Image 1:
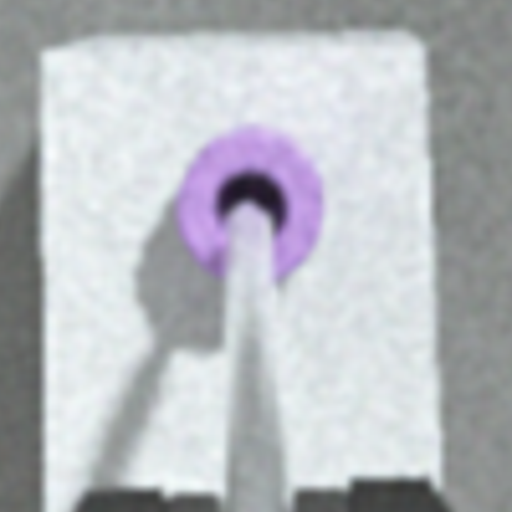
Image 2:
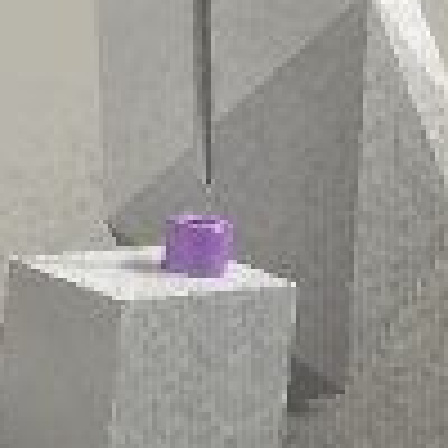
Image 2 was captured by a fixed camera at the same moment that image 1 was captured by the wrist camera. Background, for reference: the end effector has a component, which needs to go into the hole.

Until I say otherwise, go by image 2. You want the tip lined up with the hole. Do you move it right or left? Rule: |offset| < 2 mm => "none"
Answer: none

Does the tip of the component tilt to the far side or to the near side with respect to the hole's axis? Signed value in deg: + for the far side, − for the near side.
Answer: 10

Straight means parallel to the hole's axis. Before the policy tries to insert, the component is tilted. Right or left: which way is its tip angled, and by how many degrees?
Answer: Right, 7 degrees
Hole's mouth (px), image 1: (249, 210)
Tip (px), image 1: (246, 206)
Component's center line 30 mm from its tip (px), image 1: (254, 429)
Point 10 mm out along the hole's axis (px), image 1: (242, 232)
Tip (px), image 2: (205, 193)
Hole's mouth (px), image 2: (199, 220)
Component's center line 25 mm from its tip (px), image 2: (201, 29)
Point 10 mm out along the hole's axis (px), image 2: (206, 153)
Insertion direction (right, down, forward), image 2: [-0.08, 0.97, 0.25]
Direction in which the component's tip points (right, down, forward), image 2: [0.06, 0.92, 0.40]
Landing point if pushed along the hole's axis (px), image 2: (203, 220)
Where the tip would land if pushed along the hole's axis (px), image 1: (249, 198)

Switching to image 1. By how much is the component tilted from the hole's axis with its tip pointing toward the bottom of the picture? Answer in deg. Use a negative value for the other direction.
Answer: -12

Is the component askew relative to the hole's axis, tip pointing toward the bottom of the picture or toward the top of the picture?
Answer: Up
